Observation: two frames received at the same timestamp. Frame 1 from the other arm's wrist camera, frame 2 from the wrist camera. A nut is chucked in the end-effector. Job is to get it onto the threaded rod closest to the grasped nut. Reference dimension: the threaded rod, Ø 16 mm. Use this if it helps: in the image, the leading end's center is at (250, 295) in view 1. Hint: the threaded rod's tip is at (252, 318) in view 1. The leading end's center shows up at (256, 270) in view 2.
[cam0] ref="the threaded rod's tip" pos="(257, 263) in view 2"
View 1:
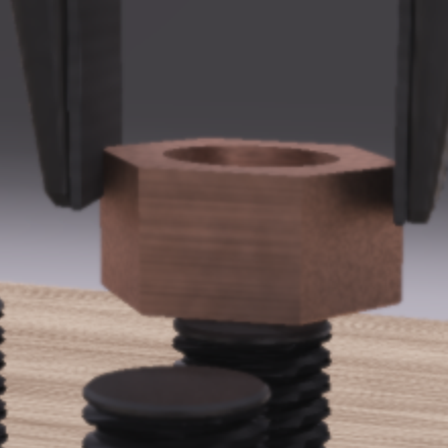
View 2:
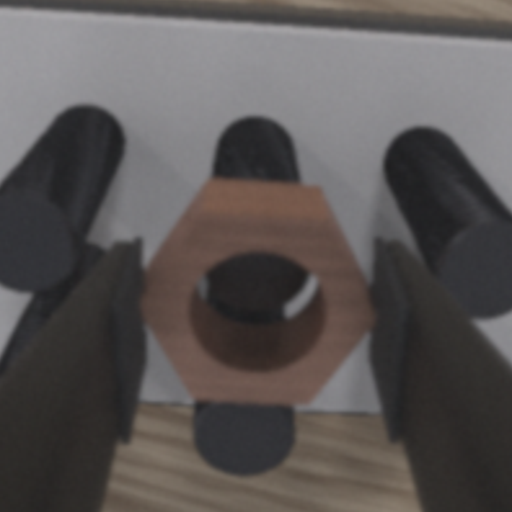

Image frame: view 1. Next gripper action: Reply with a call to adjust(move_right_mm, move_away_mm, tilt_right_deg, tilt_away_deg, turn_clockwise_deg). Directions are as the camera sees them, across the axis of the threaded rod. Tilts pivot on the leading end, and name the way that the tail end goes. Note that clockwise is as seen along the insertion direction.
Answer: adjust(0.2, 0.1, 0, 0, 0)
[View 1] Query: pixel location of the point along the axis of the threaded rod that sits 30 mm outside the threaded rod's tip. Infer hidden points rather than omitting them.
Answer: (255, 5)
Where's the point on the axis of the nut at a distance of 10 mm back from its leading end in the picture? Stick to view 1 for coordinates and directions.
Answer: (251, 193)
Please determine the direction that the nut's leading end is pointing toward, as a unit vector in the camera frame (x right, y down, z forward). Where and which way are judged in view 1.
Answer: [-0.05, 0.97, 0.25]
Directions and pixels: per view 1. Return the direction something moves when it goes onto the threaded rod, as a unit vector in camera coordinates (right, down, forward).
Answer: [-0.05, 0.97, 0.25]
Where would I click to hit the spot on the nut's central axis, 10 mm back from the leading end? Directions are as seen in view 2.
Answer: (257, 301)
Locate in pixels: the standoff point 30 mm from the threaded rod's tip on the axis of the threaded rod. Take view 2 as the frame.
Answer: (260, 369)
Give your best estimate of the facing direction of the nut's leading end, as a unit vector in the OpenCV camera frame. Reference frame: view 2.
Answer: [0.00, -0.16, 0.99]
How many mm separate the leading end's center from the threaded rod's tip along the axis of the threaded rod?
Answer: 2 mm
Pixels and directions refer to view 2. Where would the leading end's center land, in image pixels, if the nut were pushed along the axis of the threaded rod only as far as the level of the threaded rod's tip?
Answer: (256, 264)
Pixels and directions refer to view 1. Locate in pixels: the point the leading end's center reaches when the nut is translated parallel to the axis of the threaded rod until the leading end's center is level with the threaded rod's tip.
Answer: (250, 318)
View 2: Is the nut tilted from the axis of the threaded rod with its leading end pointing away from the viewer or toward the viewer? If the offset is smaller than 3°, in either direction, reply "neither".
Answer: neither
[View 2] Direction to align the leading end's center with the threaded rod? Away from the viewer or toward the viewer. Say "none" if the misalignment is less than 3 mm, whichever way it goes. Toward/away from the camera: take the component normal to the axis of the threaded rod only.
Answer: none
